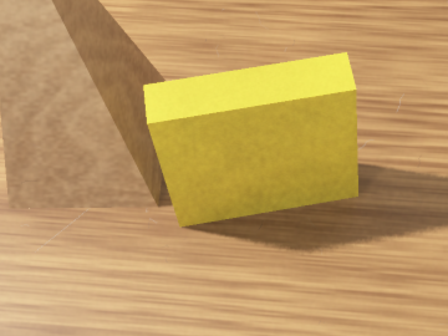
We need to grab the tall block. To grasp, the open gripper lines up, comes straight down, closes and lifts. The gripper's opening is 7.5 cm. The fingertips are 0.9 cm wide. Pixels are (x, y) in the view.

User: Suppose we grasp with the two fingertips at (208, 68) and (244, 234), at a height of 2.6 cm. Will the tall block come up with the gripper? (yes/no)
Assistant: yes
